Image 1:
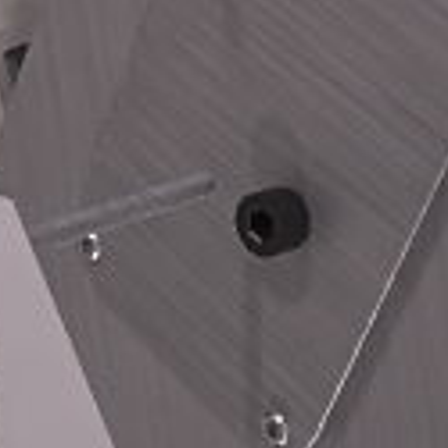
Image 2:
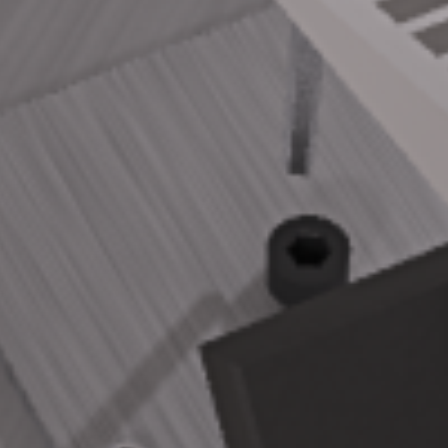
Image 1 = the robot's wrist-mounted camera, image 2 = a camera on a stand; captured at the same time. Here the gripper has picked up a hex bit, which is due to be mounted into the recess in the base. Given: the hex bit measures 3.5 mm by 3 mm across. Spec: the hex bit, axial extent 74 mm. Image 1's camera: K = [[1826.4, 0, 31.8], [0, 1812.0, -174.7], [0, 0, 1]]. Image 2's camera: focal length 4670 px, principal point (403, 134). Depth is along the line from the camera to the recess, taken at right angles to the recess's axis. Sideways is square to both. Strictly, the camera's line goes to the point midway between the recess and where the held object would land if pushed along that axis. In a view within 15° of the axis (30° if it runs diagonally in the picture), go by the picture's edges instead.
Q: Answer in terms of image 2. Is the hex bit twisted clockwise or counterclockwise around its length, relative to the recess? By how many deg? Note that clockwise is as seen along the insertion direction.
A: Hard to tell from this view: somewhere between 7 deg clockwise and 25 deg counterclockwise. A closer look or another angle would help.
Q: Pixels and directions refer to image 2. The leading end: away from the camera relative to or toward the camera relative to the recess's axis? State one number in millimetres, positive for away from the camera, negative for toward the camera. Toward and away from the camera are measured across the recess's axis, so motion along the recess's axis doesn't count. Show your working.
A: Image 2: leading end at (297, 164), recess at (308, 249)
Image 1: leading end at (207, 183), recess at (260, 225)
Let g be the gap along the axis, d the offset away from image 2's camera, and s the offset to the right in image 2
s ≈ -1.5 mm
In image 2 it looks 8.7 mm out along the axis: 0.57 g + 0.82 d = 8.7
In image 1 it looks -7.2 mm across the axis (down is positive): -0.98 d - 0.18 s = -7.2
Solving: g = 4.3 mm, d = 7.6 mm
Final answer: 7.6
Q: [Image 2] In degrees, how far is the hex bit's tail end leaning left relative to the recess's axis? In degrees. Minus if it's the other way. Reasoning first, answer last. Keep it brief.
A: Leading end at (297, 164)
20 mm back along its center line: (306, 53)
If it were straight, that would be at (302, 46)
The difference has a component of 4.6 px right
At about 10.09 px/mm, that's 4.6 / 10.09 = 0.5 mm
Its tail end leans asin(0.5 / 20) = 1° that way, so its leading end points left
Final answer: -1
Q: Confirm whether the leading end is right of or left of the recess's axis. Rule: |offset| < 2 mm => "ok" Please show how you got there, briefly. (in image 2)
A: Leading end at (297, 164), recess at (308, 249)
Gap along the axis ≈ 4.3 mm
Pushed straight in, it lands at (296, 188)
Its miss has a component of 14.7 px left
Scale that way ≈ 9.72 px/mm
Offset = 14.7 / 9.72 = 1.5 mm
Final answer: ok
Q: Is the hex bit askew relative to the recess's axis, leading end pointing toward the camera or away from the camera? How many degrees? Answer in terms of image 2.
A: 2 deg away
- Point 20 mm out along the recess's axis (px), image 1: (155, 256)
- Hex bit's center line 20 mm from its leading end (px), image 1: (105, 216)
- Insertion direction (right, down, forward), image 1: [0.74, -0.05, 0.68]
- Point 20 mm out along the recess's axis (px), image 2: (313, 134)
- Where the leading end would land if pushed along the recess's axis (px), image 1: (228, 177)
